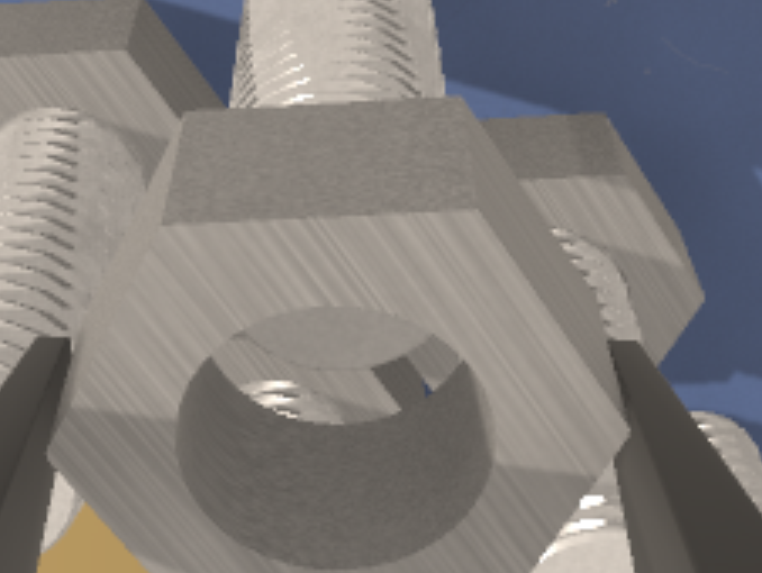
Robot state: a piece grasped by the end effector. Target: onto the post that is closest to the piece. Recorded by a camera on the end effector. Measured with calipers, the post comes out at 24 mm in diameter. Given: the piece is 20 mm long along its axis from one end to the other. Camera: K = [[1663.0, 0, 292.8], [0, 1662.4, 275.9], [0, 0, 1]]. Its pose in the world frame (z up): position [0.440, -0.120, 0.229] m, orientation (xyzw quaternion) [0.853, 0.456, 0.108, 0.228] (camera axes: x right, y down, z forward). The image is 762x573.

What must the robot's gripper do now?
It's lined up and straight, so slide it straight on.
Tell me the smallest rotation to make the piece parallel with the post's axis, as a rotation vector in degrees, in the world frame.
[0, 0, 0]
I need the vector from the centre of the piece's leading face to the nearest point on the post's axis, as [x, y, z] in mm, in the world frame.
[0.0, 0.0, 0.0]
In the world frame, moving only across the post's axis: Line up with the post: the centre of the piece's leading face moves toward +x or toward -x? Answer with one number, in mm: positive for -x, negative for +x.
0.0
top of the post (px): [336, 267]
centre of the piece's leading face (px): [336, 307]
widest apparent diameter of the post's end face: 241 px
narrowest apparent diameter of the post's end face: 210 px
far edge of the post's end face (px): [336, 369]
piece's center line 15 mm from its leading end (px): [335, 404]
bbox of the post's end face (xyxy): [216, 157, 457, 368]
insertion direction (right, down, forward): [0.02, -0.49, 0.87]
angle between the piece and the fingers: 0°
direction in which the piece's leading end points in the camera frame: [0.03, -0.49, 0.87]
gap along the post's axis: 7.3 mm
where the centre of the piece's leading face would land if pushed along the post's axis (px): [336, 267]
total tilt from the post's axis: 0°
